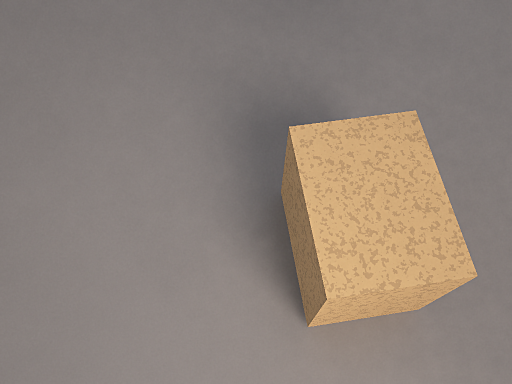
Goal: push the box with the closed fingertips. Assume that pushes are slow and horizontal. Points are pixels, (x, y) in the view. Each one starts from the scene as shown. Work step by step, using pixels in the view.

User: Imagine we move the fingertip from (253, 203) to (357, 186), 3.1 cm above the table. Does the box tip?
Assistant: Center of mass: (358, 225)
The push is 3.1 cm up, and the edge of the base is 4.2 cm past the center of mass.
Tipping takes table friction over about 1.4, and most tables have less.
Answer: No.

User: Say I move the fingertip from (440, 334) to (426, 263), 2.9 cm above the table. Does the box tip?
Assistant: Center of mass: (358, 225)
The push is 2.9 cm up, and the edge of the base is 5.4 cm past the center of mass.
Tipping takes table friction over about 1.9, and most tables have less.
Answer: No
